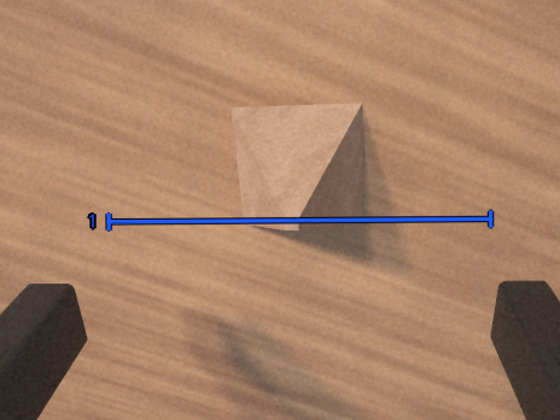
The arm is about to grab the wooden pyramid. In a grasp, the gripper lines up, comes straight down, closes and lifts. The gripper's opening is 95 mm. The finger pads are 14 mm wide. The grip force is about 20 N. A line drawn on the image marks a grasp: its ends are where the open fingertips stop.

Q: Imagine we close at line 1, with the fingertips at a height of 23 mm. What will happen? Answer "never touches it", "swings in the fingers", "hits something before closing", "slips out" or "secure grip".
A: secure grip
